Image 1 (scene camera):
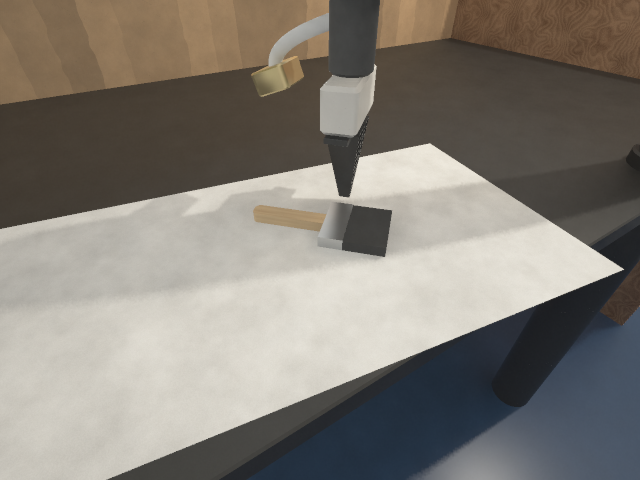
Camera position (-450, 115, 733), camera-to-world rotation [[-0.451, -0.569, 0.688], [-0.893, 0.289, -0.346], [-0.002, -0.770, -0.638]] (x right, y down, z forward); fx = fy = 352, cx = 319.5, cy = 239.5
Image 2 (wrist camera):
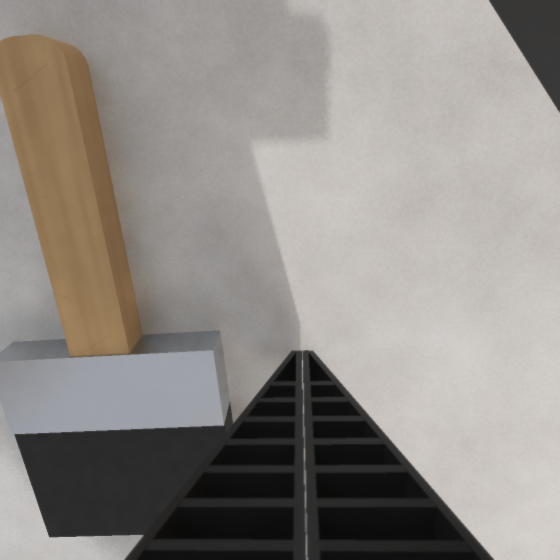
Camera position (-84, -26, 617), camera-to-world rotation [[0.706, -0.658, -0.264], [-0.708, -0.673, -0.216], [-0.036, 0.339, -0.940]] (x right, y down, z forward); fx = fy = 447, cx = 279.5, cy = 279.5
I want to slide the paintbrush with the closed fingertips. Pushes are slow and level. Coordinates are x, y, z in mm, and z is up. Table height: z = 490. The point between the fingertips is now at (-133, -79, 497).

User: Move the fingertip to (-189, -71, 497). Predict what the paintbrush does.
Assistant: It slides, and turns clockwise by about 20° (seen from above).

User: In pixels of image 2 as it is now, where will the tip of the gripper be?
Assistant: (166, 456)

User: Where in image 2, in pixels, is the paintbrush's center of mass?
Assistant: (115, 378)
